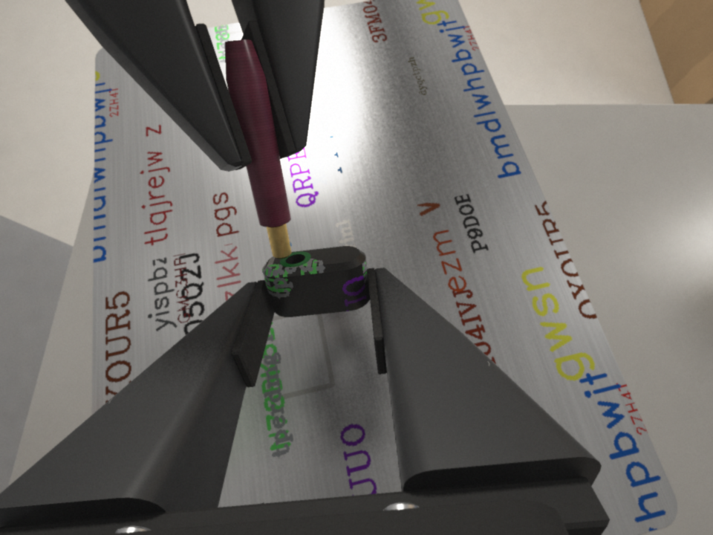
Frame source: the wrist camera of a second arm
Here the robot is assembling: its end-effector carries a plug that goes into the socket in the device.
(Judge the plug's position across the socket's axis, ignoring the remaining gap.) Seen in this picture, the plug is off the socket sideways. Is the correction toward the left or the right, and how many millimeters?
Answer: Toward the right, 3.4 mm

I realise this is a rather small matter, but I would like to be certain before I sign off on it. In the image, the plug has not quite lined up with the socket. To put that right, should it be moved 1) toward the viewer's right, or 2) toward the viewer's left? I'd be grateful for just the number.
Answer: 1

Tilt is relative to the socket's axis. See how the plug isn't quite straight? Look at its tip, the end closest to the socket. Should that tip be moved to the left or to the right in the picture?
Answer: Right

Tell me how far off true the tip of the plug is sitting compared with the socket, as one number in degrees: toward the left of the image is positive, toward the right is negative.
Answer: 2°
